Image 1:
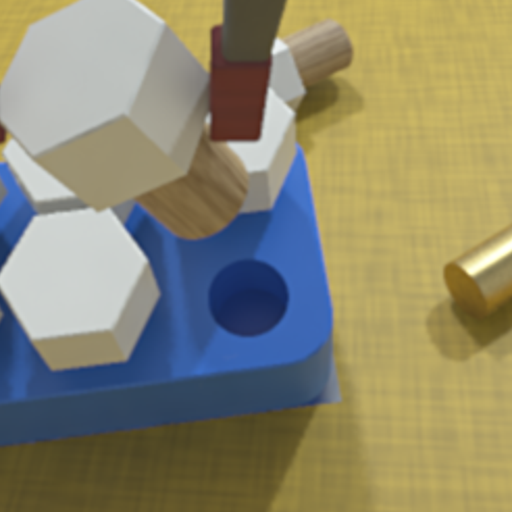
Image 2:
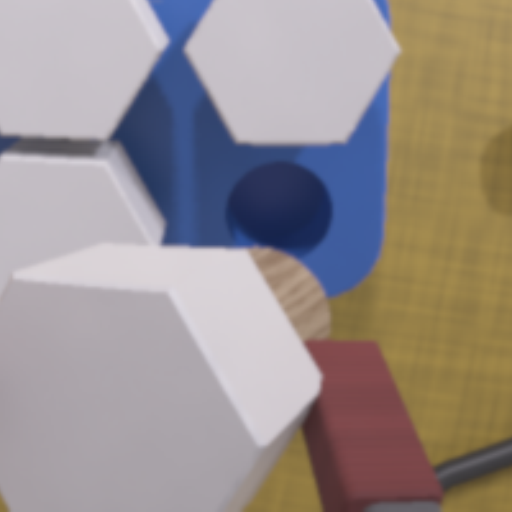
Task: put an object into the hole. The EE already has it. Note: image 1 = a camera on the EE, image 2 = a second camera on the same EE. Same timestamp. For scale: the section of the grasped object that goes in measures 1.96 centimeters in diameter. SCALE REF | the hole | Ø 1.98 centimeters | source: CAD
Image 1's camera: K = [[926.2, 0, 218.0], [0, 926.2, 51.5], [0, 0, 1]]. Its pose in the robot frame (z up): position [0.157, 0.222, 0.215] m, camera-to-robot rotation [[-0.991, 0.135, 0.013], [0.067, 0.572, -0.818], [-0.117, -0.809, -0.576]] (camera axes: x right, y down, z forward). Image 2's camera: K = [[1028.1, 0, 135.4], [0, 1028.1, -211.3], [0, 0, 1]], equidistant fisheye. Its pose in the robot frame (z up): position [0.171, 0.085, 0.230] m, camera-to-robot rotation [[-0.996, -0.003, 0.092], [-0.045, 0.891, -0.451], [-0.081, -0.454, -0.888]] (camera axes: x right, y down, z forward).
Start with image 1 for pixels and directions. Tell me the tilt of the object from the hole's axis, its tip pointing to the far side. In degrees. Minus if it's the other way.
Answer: -6

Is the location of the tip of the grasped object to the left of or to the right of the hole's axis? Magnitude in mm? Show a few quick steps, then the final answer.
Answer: Tip at (207, 196), hole at (248, 297)
Gap along the axis ≈ 54.0 mm
Pushed straight in, it lands at (230, 302)
Its miss has a component of 18.6 px left
Scale that way ≈ 4.14 px/mm
Offset = 18.6 / 4.14 = 4.5 mm
Final answer: 4.5 mm left

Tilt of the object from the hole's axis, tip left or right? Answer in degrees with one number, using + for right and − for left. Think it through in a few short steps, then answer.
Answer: Tip at (207, 196)
30 mm back along its center line: (127, 118)
If it were straight, that would be at (190, 112)
The difference has a component of 63.8 px left
At about 5.85 px/mm, that's 63.8 / 5.85 = 10.9 mm
Its back end leans asin(10.9 / 30) = 21° that way, so its tip points right
Final answer: 21
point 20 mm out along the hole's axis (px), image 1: (242, 262)
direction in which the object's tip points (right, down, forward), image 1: [0.46, 0.56, 0.69]
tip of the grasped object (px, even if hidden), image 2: (263, 314)
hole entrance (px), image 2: (279, 212)
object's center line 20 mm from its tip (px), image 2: (204, 354)
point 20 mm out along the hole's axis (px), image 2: (284, 241)
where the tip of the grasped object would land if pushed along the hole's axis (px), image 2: (254, 217)
